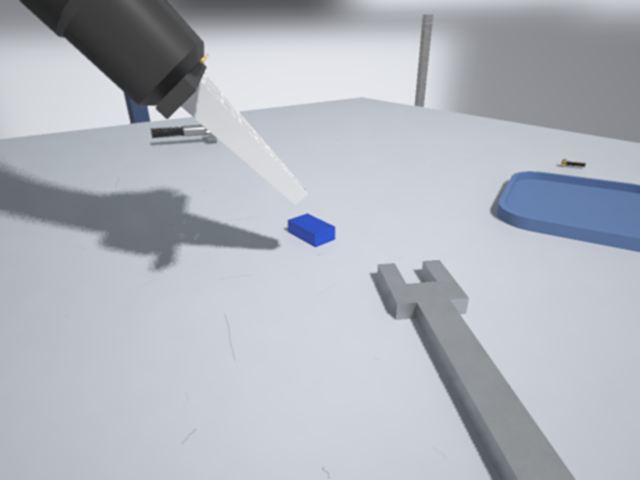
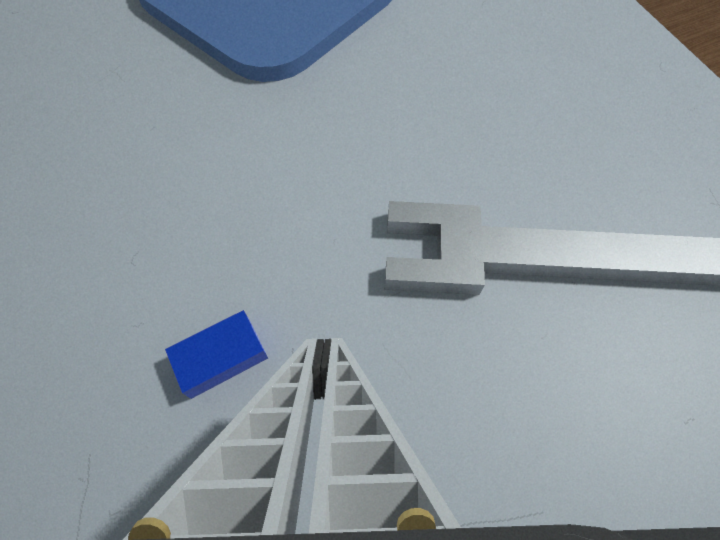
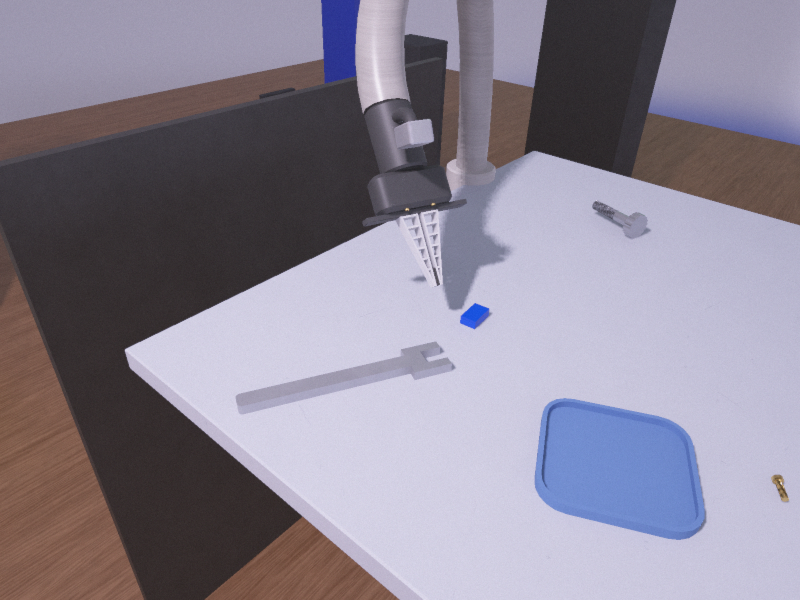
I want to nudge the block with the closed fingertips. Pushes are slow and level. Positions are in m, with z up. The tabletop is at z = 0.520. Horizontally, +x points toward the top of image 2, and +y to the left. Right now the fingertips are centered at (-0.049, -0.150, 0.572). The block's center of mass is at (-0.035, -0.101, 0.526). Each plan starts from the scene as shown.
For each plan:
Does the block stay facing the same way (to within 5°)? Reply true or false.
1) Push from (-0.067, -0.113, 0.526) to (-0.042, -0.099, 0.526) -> false
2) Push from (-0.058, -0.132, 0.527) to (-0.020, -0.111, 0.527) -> false
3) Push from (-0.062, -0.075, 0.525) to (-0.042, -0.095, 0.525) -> true
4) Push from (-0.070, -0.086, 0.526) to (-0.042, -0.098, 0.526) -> false
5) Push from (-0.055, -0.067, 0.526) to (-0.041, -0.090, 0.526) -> true
